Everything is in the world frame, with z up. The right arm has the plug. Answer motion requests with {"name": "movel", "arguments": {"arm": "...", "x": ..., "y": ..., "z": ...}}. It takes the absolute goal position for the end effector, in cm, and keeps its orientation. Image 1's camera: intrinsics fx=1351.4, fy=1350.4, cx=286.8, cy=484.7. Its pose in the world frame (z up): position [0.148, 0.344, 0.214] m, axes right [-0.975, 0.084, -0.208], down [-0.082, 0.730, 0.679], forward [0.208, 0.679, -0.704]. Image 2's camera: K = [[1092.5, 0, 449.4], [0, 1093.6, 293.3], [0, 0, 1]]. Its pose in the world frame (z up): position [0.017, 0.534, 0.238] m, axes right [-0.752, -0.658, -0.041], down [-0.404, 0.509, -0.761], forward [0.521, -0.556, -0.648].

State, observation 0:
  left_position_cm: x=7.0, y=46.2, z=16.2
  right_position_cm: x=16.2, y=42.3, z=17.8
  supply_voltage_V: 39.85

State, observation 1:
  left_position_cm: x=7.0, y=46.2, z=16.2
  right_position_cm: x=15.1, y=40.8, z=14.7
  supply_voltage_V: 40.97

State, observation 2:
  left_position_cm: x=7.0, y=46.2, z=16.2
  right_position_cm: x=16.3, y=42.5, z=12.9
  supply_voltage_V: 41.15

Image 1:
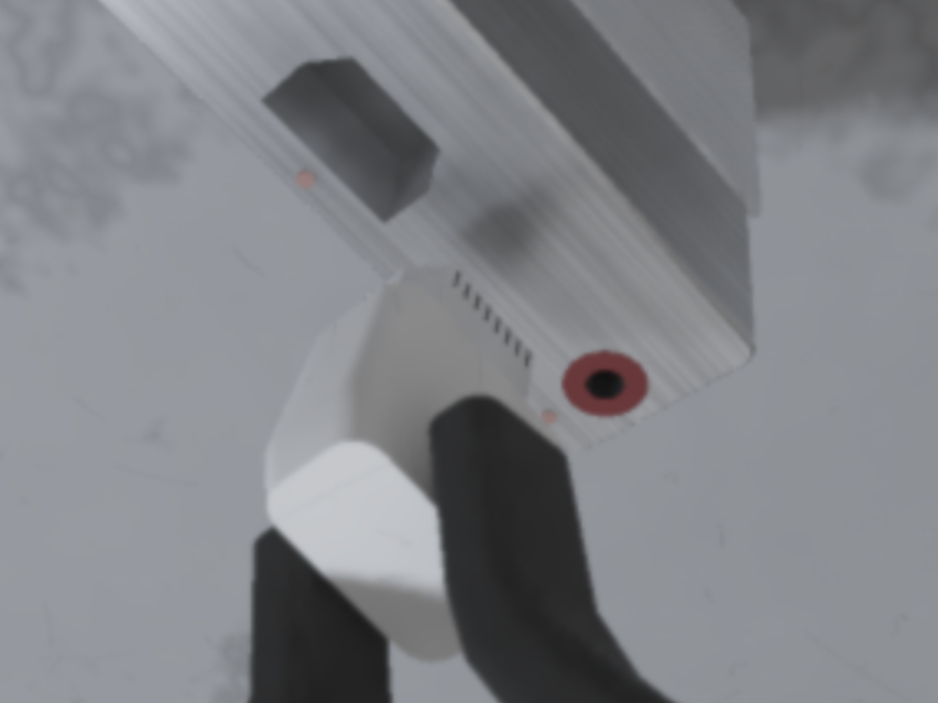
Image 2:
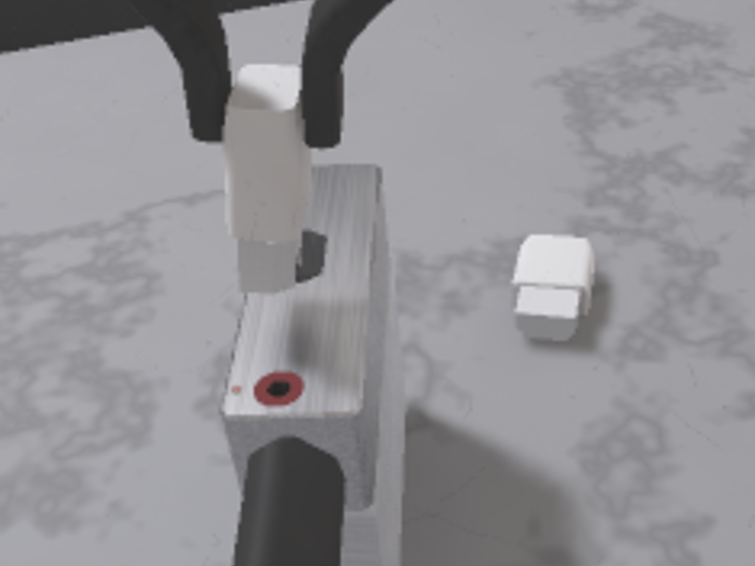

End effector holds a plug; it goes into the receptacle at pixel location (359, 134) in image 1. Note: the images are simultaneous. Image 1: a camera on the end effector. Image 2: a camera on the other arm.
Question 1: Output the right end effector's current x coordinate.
16.3
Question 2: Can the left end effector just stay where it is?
{"name": "movel", "arguments": {"arm": "left", "x": 7.0, "y": 46.2, "z": 16.2}}
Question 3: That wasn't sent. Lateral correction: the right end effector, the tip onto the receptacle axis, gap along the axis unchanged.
{"name": "movel", "arguments": {"arm": "right", "x": 17.5, "y": 40.9, "z": 12.9}}
